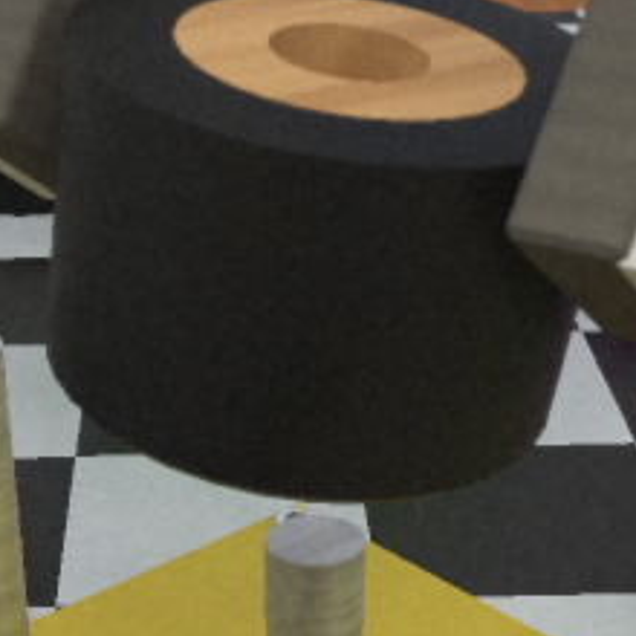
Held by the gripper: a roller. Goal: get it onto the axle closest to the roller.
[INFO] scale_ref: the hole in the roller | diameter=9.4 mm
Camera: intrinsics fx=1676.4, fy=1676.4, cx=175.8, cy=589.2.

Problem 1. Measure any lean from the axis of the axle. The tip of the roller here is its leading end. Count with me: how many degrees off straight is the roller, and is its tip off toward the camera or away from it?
4.4 degrees, away from the camera.

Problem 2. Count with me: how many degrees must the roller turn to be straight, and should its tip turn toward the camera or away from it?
4.4 degrees, toward the camera.

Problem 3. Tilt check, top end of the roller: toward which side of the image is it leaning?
Right

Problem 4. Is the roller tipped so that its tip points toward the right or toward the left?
Its tip points toward the left.

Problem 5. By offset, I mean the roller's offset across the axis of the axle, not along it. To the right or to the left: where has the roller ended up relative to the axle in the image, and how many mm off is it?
To the left, 1.4 mm

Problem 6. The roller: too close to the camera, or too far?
Too close
